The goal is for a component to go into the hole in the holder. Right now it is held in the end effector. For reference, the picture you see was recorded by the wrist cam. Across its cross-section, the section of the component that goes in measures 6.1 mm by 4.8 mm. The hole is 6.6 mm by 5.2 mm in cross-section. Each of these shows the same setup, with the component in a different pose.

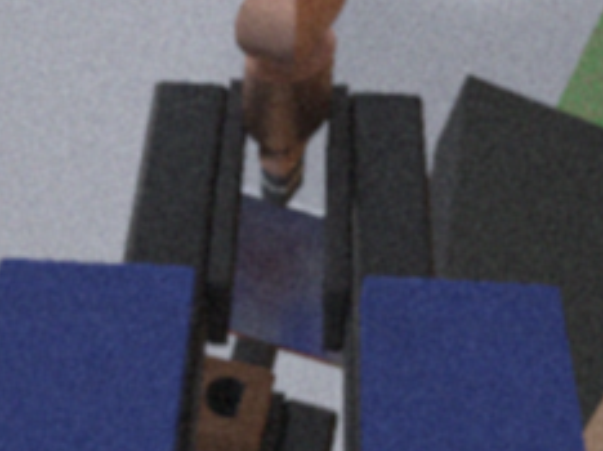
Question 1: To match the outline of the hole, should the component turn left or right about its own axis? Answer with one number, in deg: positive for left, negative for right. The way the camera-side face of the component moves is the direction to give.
-17
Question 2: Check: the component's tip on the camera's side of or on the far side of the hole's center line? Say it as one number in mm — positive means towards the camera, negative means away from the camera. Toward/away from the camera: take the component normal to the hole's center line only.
-5.4
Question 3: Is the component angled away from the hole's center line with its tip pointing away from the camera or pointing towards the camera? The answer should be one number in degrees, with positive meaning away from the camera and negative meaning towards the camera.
0
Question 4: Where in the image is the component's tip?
[283, 191]

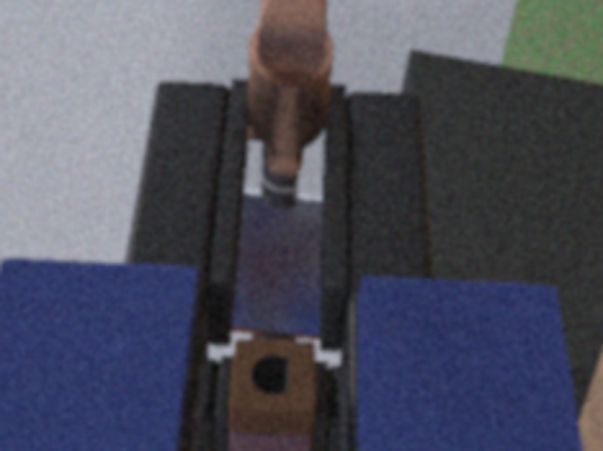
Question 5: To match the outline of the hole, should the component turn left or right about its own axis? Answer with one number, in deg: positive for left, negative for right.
0
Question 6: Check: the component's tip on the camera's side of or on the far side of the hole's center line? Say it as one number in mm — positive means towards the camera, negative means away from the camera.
0.0
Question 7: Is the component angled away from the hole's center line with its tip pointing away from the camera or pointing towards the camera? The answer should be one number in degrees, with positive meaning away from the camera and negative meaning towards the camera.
0
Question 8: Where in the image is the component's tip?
[283, 191]

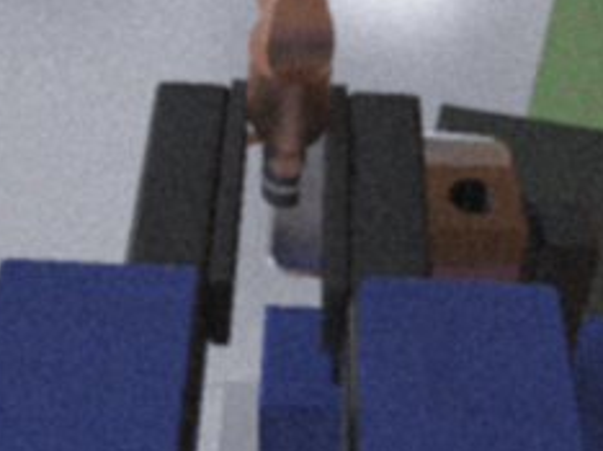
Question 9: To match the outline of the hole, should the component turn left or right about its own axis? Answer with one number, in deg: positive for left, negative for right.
10
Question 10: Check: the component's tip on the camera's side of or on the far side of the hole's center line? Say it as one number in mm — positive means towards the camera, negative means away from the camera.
7.1
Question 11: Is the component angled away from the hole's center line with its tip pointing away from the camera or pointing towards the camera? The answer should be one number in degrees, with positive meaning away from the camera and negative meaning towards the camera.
4
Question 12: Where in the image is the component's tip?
[283, 191]

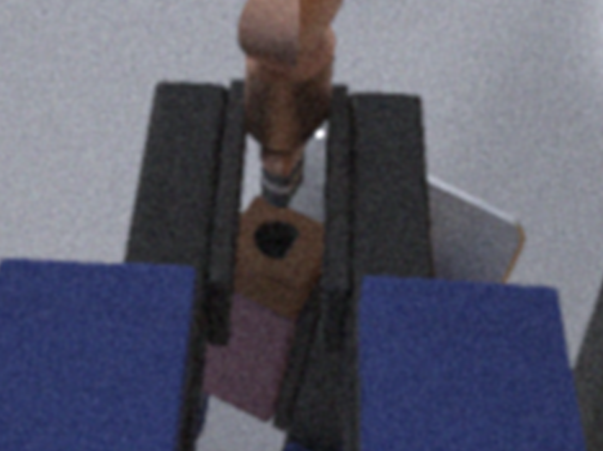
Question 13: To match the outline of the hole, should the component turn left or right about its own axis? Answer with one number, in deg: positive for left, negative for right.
0
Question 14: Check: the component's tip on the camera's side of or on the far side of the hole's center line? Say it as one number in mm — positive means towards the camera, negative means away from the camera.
2.1
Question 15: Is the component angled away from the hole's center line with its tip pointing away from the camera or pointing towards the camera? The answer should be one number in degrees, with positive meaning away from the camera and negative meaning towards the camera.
2
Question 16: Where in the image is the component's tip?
[283, 191]

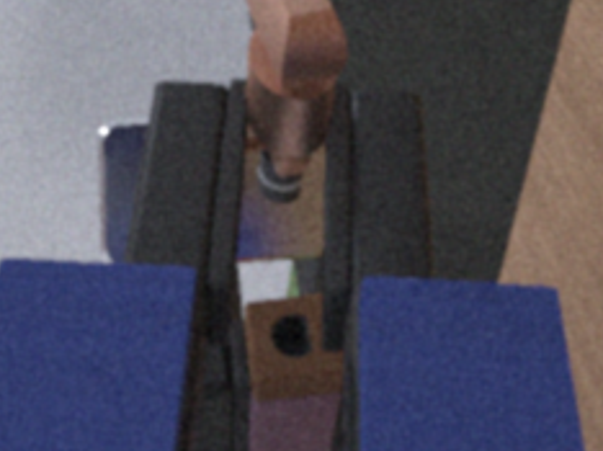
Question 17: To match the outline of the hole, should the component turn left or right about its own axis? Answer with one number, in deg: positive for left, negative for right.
10
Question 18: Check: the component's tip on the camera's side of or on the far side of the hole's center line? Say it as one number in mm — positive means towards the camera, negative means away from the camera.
-6.6
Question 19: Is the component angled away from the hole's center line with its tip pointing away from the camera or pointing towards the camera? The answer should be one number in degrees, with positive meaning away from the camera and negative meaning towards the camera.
0
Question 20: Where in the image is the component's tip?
[281, 186]
